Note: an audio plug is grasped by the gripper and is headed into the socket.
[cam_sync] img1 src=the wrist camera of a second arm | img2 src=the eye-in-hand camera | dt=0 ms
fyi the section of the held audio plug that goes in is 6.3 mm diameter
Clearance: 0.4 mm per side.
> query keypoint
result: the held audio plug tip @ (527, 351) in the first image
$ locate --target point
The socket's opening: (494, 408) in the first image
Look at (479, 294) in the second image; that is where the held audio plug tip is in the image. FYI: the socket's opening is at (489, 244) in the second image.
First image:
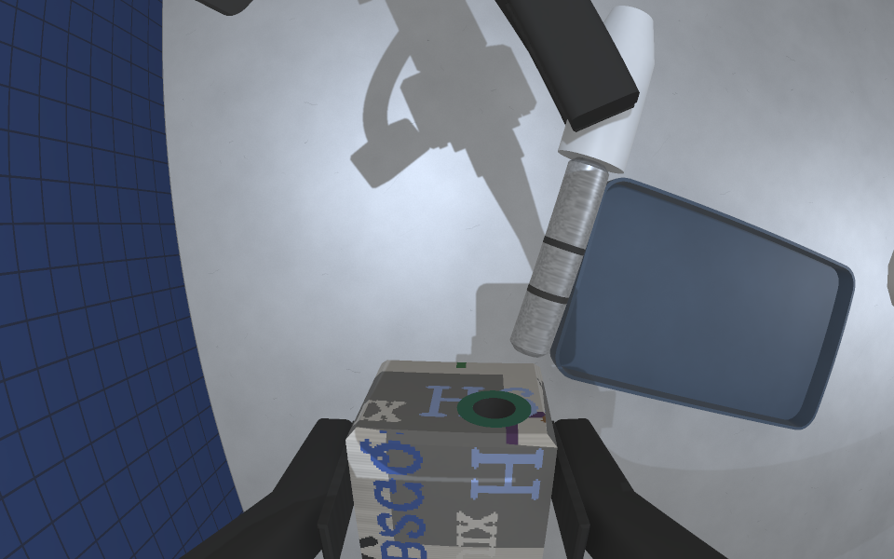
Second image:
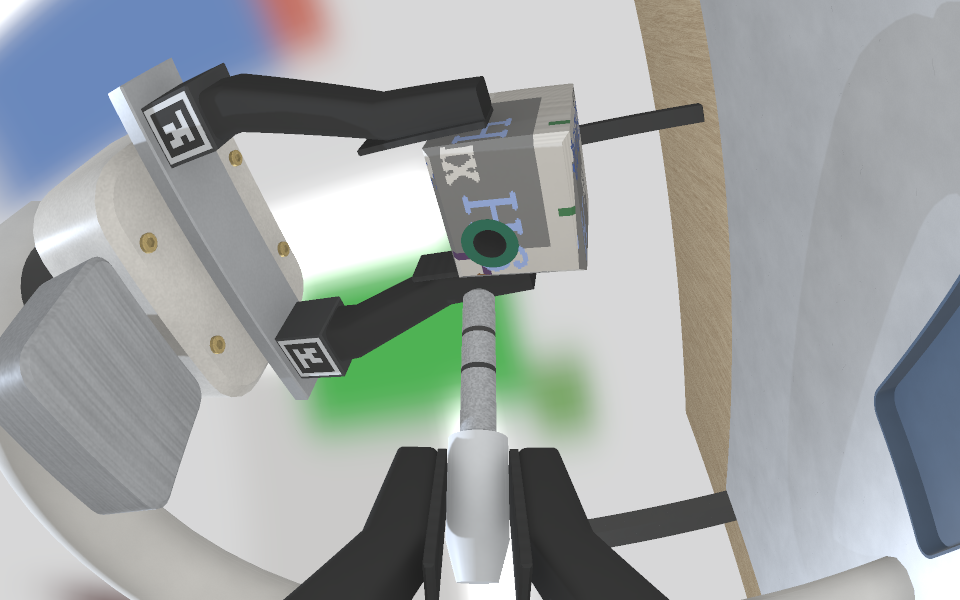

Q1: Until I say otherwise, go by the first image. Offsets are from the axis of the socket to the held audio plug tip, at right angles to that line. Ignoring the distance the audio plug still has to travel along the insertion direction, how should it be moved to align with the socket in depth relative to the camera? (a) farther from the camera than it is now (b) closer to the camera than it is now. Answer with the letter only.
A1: a
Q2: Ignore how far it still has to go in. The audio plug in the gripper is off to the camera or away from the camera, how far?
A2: To the camera, 1.1 mm.
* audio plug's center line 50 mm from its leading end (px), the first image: (625, 41)
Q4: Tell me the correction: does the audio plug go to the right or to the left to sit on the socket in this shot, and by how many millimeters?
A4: To the left, 4.8 millimeters
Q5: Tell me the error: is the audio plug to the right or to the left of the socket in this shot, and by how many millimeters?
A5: To the right, 4.8 millimeters
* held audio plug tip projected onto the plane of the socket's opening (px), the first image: (523, 412)
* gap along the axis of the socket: 10.8 mm
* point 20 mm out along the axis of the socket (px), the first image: (497, 290)
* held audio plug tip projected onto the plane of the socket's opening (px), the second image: (487, 262)
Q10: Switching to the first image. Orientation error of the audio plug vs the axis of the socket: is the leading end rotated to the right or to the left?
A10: left
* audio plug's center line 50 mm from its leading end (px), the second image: (477, 555)
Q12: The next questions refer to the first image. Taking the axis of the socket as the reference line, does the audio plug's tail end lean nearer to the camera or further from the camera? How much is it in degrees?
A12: further, 7°
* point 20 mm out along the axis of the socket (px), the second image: (472, 307)
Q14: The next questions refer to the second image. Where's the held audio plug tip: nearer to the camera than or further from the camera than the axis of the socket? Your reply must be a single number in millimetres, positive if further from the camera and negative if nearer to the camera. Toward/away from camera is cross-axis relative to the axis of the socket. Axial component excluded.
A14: 4.9
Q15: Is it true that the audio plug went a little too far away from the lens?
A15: Yes
